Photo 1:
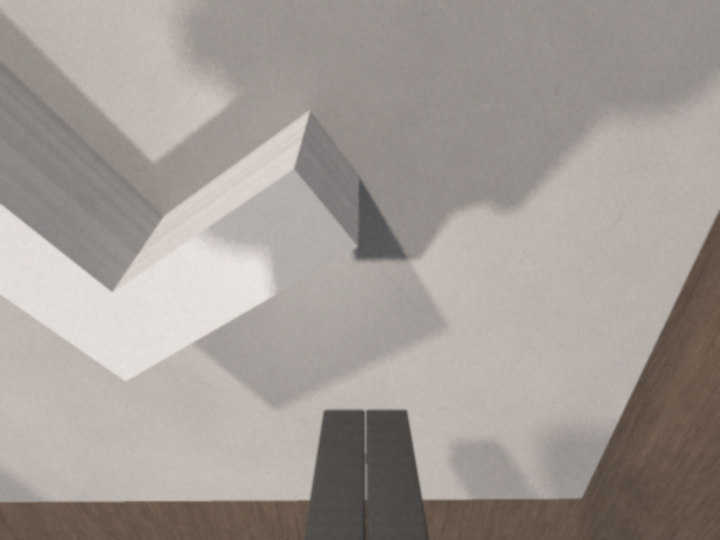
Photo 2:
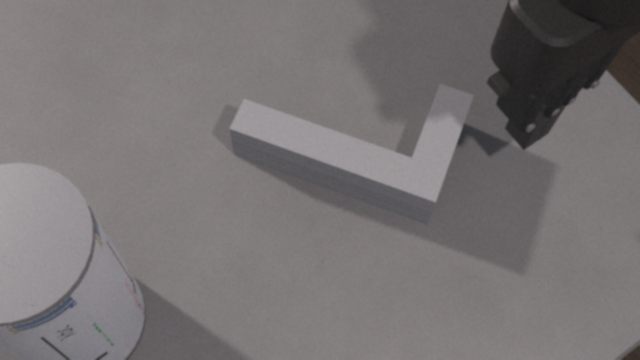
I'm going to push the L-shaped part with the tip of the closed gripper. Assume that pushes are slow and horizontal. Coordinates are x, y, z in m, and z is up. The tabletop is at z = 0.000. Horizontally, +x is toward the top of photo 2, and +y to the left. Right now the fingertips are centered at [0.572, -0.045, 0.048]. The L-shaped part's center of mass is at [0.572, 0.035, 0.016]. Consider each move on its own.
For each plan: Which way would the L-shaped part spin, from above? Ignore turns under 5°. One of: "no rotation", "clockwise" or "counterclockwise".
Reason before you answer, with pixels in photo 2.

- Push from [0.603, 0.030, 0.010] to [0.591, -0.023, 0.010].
Center of mass: [366, 155]
Path: [373, 112] to [467, 130]
Looking along the push, its line passes 0.031 m left of the center of mass.
Pushing on the left turns it clockwise.
Answer: clockwise

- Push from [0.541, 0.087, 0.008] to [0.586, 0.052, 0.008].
Center of mass: [366, 155]
Path: [271, 212] to [334, 138]
Looking along the push, its line passes 0.022 m left of the center of mass.
Pushing on the left turns it clockwise.
Answer: clockwise

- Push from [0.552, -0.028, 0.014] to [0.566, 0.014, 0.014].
Center of mass: [366, 155]
Path: [483, 191] to [405, 168]
Looking along the push, its line passes 0.001 m right of the center of mass.
That leaves almost no lever to turn it.
Answer: no rotation

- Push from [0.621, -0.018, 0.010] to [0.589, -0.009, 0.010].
Center of mass: [366, 155]
Path: [456, 85] to [443, 133]
Looking along the push, its line passes 0.037 m left of the center of mass.
Pushing on the left turns it clockwise.
Answer: clockwise

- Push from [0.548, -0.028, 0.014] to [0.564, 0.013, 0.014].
Center of mass: [366, 155]
Path: [483, 198] to [406, 171]
The line of the push goes through the center of mass.
That leaves almost no lever to turn it.
Answer: no rotation

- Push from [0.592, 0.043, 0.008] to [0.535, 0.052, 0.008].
Center of mass: [366, 155]
Path: [351, 129] to [335, 223]
Looking along the push, its line passes 0.011 m right of the center of mass.
Pushing on the right turns it counterclockwise.
Answer: counterclockwise

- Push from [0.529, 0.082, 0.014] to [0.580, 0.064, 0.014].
Center of mass: [366, 155]
Path: [280, 229] to [315, 144]
Looking along the push, its line passes 0.029 m left of the center of mass.
Pushing on the left turns it clockwise.
Answer: clockwise

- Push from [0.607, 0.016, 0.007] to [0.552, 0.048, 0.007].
Center of mass: [366, 155]
Path: [398, 107] to [343, 195]
Looking along the push, its line passes 0.001 m right of the center of mass.
That leaves almost no lever to turn it.
Answer: no rotation
